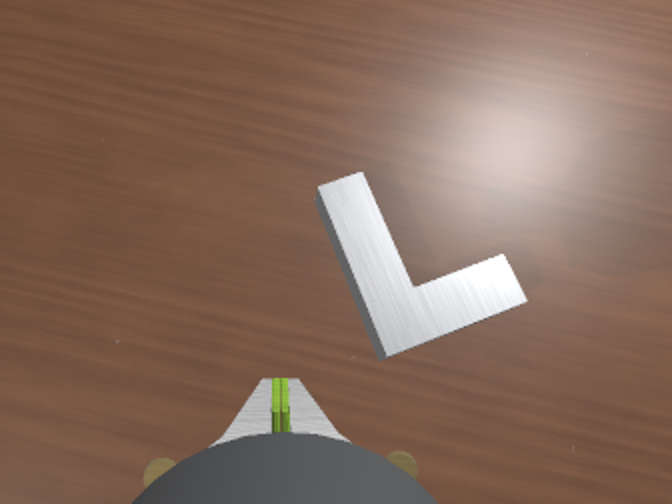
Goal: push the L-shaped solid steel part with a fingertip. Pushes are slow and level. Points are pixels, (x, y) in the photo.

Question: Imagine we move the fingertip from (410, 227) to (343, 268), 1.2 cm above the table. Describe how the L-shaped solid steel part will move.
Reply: It slides, and turns counterclockwise by about 35° (seen from above).
